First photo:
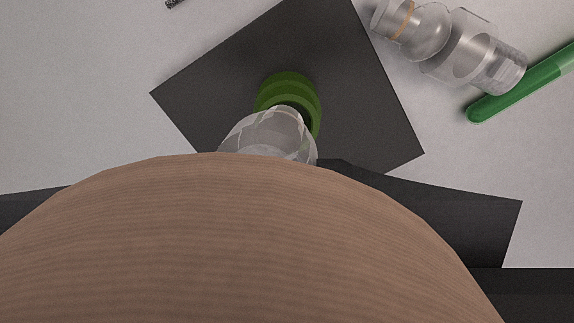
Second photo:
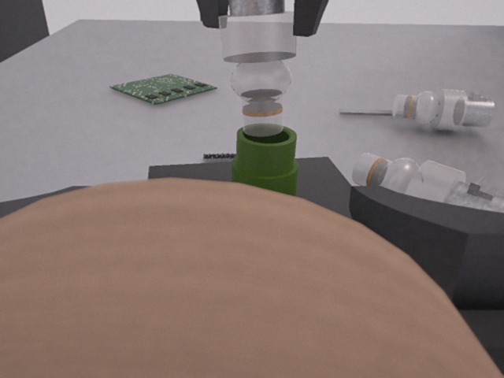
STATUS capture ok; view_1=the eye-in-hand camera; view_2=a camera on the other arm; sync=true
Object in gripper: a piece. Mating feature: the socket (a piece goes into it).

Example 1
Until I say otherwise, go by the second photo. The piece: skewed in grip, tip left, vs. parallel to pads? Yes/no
No
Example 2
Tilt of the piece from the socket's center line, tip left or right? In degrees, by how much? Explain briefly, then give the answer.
Tip at (263, 130)
30 mm back along its center line: (259, 57)
If it were straight, that would be at (266, 57)
The difference has a component of 7.4 px left
At about 2.56 px/mm, that's 7.4 / 2.56 = 2.9 mm
Its tail end leans asin(2.9 / 30) = 6° that way, so its tip points right
=> 6° right
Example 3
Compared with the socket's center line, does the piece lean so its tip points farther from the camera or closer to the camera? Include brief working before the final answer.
Tip at (263, 130)
30 mm back along its center line: (259, 57)
If it were straight, that would be at (266, 57)
The difference has a component of 1.0 px farther from the camera
At about 0.53 px/mm, that's 1.0 / 0.53 = 1.9 mm
Its tail end leans asin(1.9 / 30) = 4° that way, so its tip points closer to the camera
=> Closer
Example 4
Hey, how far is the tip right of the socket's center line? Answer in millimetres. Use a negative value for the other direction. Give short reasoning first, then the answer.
Tip at (263, 130), socket at (266, 133)
Gap along the axis ≈ 1.1 mm
Pushed straight in, it lands at (263, 132)
Its miss has a component of 3.6 px left
Scale that way ≈ 2.34 px/mm
Offset = 3.6 / 2.34 = 1.5 mm
=> -1.5
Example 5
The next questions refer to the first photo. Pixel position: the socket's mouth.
(287, 125)
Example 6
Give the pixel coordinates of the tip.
(282, 125)
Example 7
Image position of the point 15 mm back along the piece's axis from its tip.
(277, 138)
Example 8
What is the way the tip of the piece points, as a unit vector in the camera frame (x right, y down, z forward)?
[0.11, -0.42, 0.90]
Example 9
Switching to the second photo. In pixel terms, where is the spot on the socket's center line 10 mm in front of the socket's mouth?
(268, 111)
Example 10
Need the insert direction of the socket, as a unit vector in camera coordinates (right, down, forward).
[-0.03, 0.86, 0.50]
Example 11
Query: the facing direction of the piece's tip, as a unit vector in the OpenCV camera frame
[0.06, 0.89, 0.44]
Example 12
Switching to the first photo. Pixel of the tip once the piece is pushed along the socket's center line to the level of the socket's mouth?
(282, 124)
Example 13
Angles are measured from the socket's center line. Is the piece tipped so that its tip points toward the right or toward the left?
Its tip points toward the right.
